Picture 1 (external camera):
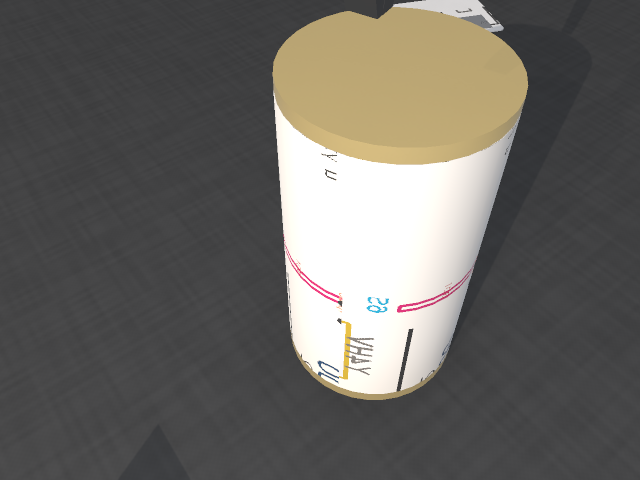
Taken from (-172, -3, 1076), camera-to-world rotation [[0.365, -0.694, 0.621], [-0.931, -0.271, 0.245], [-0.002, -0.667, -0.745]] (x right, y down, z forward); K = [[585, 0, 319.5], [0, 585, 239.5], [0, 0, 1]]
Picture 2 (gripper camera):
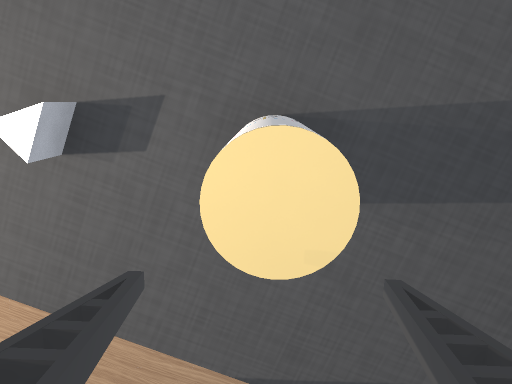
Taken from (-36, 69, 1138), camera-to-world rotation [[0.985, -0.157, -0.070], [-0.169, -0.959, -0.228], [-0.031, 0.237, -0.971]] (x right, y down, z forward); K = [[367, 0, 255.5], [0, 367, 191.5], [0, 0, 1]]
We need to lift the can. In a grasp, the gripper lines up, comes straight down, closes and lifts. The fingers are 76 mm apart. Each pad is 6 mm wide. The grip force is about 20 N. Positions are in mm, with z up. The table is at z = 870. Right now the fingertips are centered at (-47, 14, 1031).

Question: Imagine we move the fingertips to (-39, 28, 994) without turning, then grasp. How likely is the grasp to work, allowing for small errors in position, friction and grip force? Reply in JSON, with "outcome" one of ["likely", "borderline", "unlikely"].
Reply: {"outcome": "unlikely"}

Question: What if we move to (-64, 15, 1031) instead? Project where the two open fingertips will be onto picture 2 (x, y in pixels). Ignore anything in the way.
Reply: (93, 285) and (330, 293)

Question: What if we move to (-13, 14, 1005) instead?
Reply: (252, 234) and (453, 240)

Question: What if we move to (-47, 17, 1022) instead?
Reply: (151, 261) and (374, 268)
